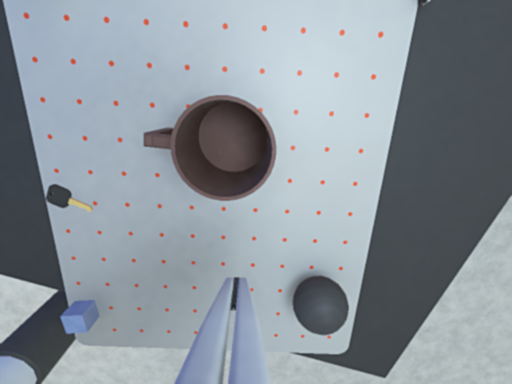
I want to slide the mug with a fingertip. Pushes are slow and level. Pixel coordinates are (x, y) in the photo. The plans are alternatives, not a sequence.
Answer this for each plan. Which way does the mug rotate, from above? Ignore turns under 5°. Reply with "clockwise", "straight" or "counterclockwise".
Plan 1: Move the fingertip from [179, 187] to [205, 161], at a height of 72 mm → straight
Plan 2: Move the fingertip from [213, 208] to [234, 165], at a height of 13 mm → counterclockwise
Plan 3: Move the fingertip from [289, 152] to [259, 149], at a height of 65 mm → straight
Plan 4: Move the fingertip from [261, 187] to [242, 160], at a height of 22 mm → straight
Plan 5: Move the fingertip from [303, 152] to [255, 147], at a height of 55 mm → straight
